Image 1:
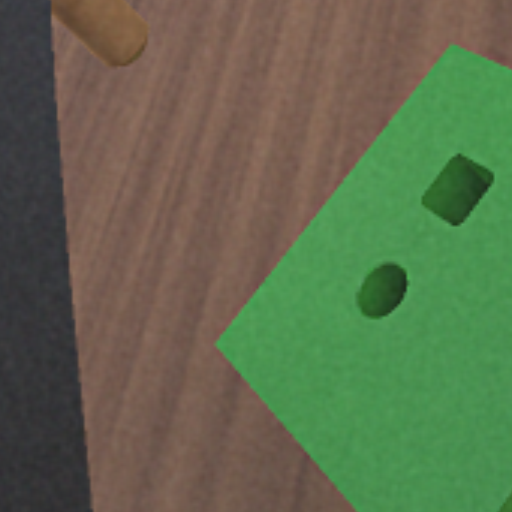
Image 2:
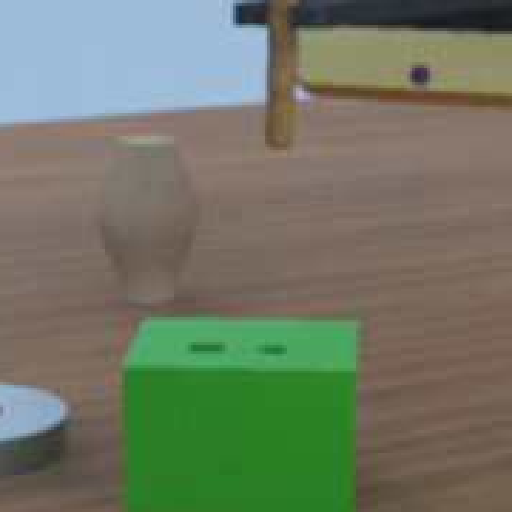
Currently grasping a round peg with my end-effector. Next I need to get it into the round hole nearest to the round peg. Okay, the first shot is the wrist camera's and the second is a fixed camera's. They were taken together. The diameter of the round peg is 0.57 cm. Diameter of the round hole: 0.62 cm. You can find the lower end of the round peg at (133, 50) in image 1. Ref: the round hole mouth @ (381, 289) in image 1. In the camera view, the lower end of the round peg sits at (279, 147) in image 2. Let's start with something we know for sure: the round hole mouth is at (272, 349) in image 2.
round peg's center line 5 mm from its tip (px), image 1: (98, 16)
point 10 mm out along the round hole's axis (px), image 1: (322, 230)
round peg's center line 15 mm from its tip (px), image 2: (281, 68)
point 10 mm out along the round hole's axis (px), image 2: (273, 300)
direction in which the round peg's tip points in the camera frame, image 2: [0.00, 0.95, 0.32]
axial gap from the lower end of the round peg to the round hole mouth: 40 mm
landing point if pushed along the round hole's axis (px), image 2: (276, 347)
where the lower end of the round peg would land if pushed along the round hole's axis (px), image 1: (383, 300)
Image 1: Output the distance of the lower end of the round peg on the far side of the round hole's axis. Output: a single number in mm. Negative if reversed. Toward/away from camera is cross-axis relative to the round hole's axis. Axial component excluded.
-1
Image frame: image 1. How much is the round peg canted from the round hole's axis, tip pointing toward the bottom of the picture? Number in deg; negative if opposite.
-1
